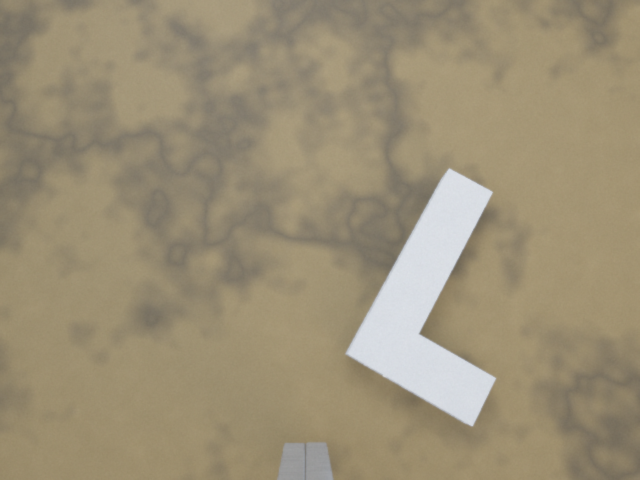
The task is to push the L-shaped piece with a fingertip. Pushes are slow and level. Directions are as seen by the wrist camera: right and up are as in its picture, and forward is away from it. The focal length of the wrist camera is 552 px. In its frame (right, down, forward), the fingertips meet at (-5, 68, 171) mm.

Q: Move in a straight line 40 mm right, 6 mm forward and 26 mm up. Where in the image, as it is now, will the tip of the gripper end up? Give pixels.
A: (429, 373)

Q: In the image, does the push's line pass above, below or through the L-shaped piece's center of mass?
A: Below it

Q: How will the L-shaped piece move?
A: It slides, and turns counterclockwise by about 15° (seen from above).

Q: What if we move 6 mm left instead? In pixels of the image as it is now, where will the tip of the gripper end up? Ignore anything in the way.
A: (285, 460)
